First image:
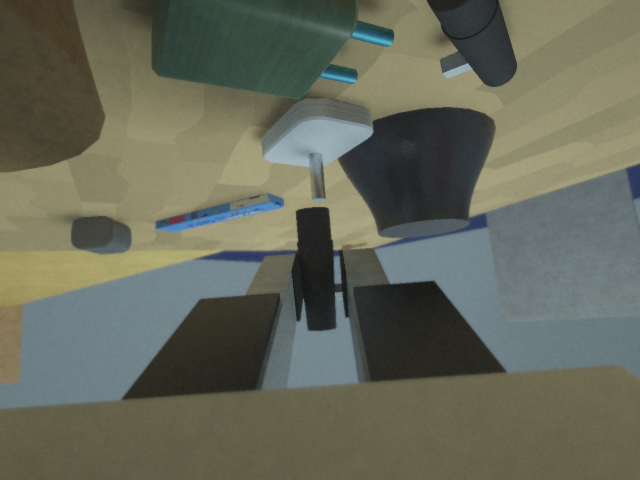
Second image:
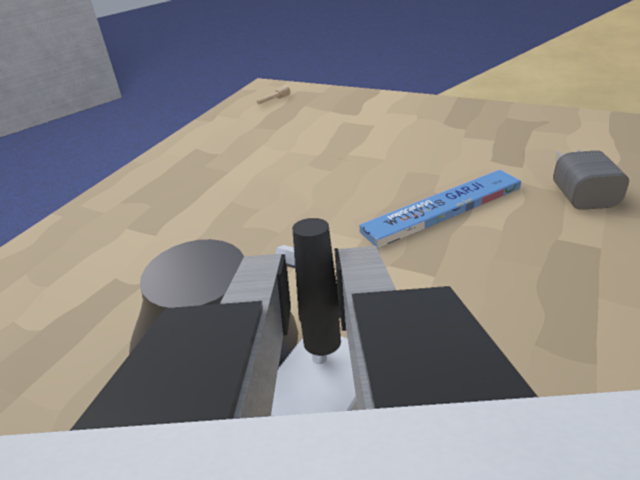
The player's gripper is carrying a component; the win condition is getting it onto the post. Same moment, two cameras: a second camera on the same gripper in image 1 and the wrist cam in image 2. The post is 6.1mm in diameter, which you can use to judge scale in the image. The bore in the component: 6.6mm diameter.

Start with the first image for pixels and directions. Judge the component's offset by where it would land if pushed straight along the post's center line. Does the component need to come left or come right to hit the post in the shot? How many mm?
Right, 3.0 mm
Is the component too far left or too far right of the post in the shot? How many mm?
Left, 3.0 mm
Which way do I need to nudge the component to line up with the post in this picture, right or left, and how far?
Right, 3.0 mm
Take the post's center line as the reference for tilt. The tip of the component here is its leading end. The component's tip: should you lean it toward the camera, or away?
away
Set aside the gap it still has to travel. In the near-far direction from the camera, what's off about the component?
It's too near the camera.
